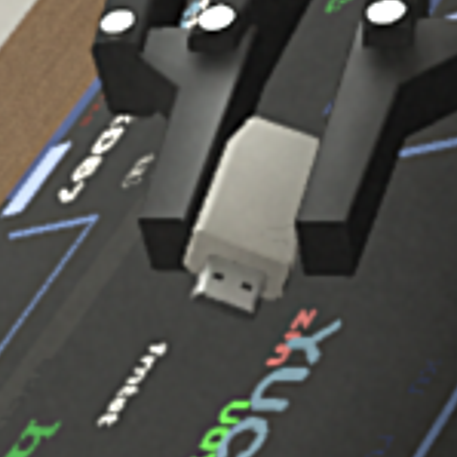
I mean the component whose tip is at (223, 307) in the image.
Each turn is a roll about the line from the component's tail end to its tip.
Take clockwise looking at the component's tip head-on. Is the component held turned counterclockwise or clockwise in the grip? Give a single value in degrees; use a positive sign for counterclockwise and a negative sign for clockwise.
-24.3
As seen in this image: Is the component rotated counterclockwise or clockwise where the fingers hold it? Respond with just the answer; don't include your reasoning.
clockwise
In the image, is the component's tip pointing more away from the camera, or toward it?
toward
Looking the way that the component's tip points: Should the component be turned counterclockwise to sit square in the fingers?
no
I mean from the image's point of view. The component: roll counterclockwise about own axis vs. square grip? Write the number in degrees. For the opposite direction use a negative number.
-24.3
